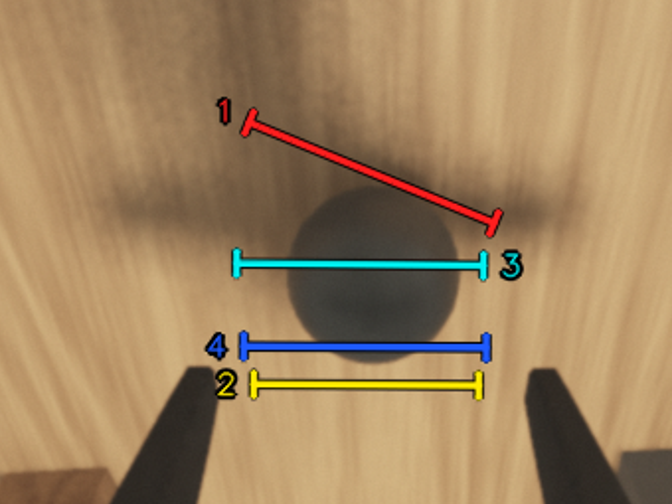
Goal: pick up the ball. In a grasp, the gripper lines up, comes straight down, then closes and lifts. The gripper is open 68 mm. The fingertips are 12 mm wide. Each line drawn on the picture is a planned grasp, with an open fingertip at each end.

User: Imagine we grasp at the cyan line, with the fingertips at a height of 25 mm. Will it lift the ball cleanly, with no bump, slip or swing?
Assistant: Yes
